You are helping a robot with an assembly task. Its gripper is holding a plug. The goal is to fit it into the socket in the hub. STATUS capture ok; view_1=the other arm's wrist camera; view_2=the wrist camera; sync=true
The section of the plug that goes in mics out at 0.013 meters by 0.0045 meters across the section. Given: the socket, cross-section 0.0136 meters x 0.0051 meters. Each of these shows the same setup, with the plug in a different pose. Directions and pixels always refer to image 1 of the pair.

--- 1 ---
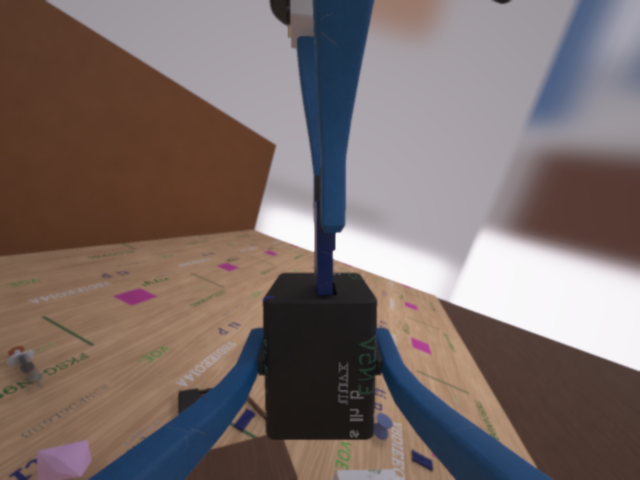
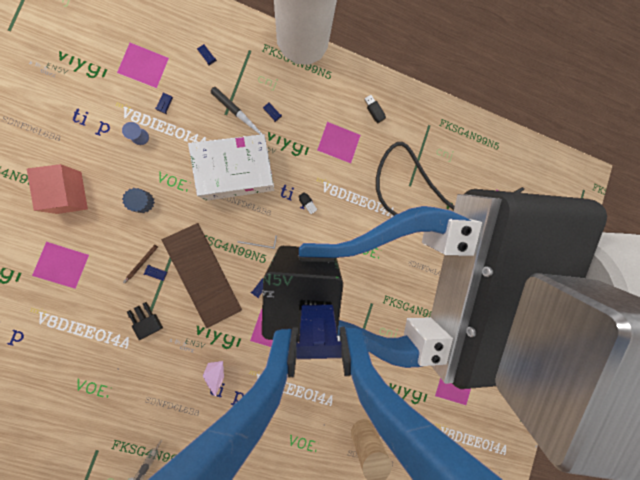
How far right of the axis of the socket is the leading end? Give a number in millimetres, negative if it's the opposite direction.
-1.5

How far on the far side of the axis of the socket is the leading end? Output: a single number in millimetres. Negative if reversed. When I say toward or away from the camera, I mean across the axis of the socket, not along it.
-1.1

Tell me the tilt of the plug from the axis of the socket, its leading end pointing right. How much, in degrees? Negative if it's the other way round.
0

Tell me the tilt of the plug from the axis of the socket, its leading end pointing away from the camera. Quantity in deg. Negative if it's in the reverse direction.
1

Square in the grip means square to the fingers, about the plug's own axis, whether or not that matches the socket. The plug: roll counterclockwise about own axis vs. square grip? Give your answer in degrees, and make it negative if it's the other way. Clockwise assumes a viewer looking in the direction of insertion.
0

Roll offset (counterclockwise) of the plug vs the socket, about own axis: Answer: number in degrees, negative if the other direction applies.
6

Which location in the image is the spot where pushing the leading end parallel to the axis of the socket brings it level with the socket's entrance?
(322, 289)

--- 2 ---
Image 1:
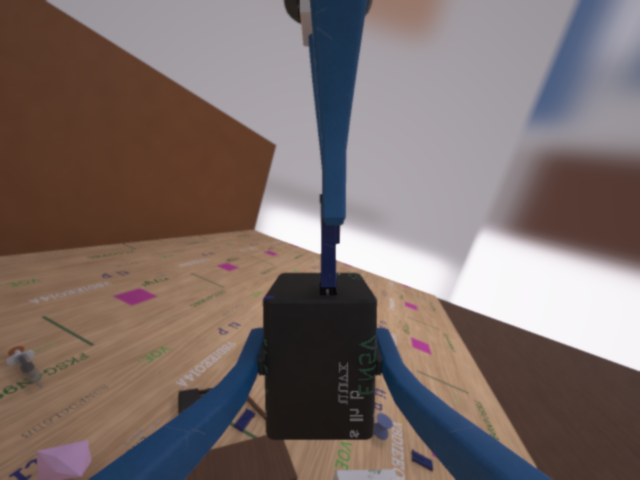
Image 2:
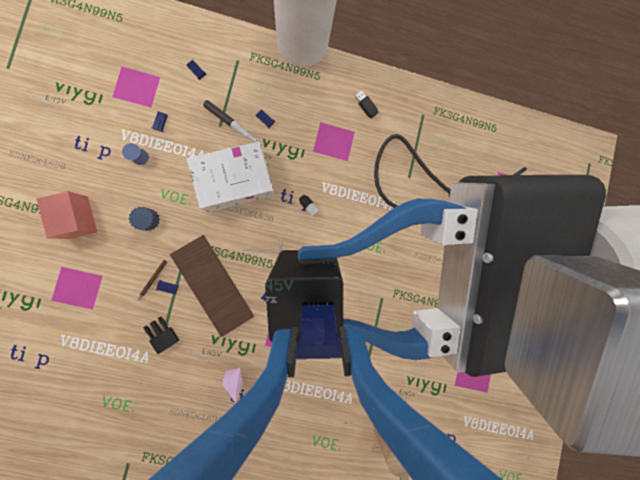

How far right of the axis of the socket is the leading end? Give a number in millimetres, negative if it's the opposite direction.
0.0

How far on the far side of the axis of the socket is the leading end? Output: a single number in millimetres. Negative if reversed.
0.0

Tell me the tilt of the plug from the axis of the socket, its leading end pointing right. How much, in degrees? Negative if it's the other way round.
0

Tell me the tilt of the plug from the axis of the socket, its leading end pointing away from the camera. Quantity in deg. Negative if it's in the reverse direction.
0

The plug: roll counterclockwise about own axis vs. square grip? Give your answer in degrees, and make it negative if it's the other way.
0

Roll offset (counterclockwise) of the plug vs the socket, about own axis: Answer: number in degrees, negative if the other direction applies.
0

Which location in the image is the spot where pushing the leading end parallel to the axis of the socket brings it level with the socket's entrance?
(327, 288)

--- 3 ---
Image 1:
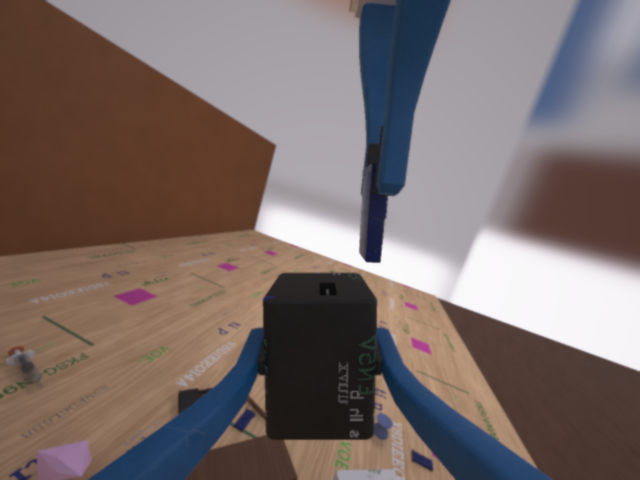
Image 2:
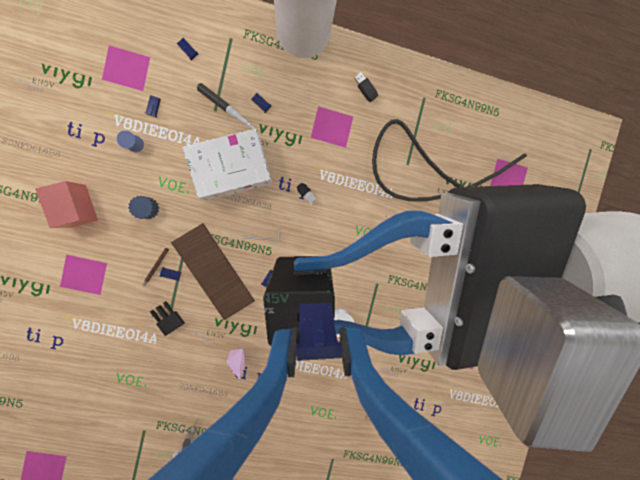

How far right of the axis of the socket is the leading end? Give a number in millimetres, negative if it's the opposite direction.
12.3

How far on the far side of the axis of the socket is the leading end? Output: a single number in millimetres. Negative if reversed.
-0.5

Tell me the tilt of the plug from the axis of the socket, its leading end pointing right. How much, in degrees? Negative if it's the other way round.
-3

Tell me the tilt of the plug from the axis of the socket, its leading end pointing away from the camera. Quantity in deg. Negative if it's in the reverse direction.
3

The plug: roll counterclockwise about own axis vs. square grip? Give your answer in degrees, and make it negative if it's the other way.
0

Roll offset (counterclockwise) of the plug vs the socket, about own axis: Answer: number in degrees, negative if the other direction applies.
0

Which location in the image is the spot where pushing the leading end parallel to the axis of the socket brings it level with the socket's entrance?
(368, 290)

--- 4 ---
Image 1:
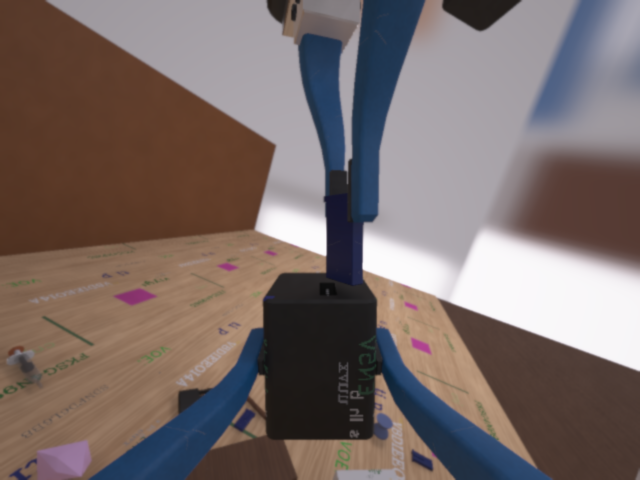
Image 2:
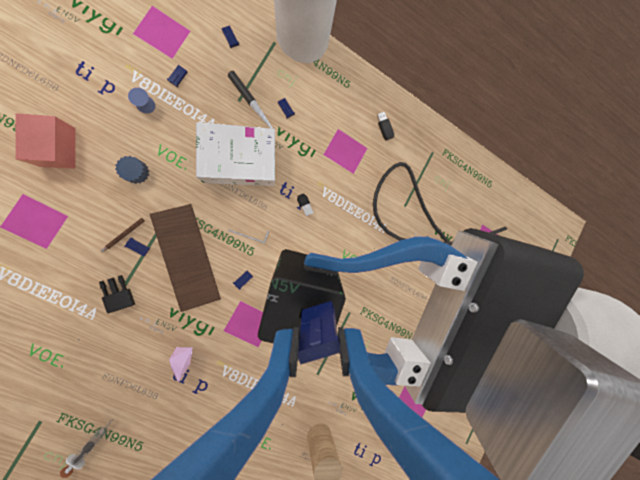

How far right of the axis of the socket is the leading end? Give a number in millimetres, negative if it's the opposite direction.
4.8

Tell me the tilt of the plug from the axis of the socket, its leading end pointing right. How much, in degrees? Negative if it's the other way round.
0

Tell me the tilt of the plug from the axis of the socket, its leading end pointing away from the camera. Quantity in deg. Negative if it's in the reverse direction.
-2

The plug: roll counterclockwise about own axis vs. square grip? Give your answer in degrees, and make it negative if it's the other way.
18

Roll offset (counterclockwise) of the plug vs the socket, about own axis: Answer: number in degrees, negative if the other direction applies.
35

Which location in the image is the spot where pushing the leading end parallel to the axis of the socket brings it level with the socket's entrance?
(343, 288)

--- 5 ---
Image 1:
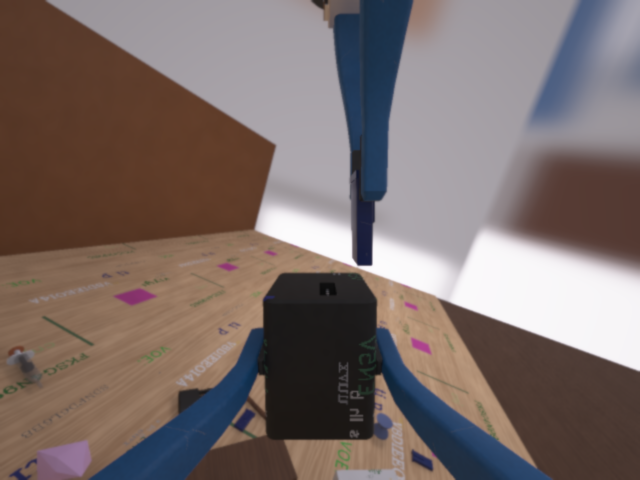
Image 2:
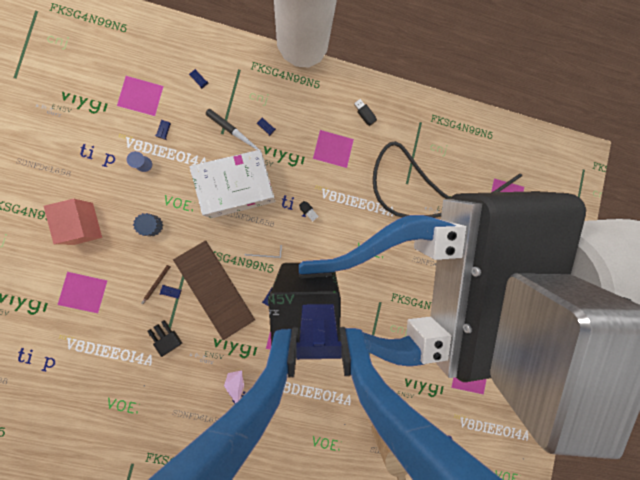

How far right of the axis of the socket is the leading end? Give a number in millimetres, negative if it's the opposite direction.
10.2

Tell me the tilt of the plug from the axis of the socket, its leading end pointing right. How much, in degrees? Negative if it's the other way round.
1

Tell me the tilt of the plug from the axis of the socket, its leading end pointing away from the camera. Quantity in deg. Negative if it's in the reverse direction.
0

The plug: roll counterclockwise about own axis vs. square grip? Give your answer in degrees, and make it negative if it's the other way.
0

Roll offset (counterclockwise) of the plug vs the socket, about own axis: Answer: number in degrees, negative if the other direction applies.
0

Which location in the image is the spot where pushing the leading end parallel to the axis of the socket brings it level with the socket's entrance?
(360, 288)

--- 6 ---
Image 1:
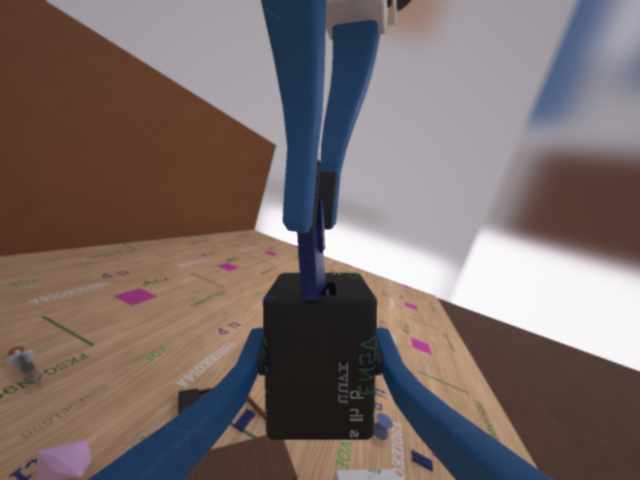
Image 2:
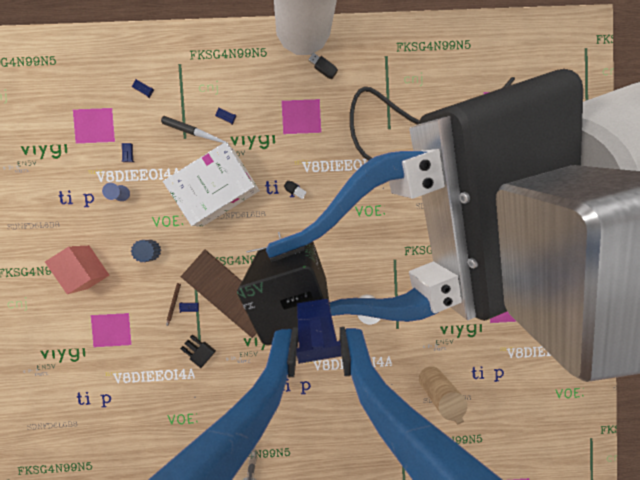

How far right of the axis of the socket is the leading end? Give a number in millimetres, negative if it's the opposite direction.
-3.9

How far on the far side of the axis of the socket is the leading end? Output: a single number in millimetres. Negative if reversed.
-6.0

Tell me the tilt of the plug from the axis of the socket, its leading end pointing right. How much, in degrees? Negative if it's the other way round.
3

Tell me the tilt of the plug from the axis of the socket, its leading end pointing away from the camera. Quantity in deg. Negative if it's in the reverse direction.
2

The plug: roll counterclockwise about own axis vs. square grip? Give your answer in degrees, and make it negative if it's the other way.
6

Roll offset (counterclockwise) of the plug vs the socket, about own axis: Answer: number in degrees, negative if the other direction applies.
-11

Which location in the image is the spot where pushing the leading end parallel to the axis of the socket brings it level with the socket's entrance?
(314, 294)
